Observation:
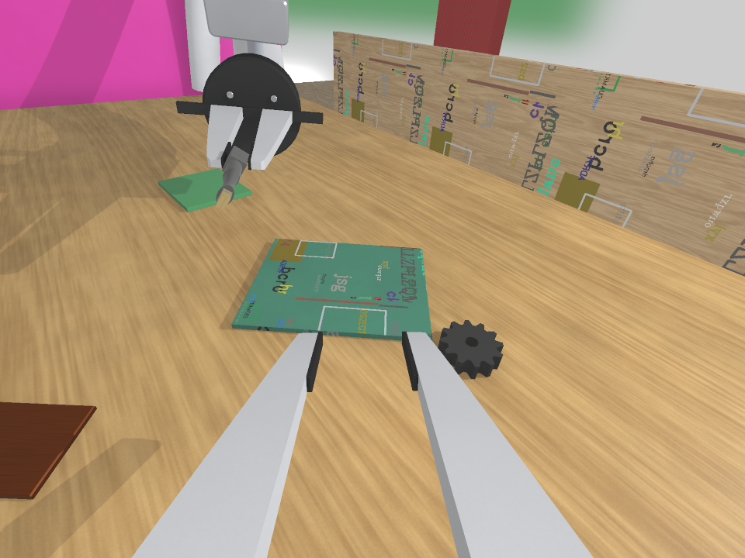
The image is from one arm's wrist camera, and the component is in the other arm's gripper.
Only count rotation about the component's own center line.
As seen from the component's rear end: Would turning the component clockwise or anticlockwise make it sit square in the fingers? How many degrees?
31.0° clockwise
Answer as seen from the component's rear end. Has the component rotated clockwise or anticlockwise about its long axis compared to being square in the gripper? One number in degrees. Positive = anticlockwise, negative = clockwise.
31.0
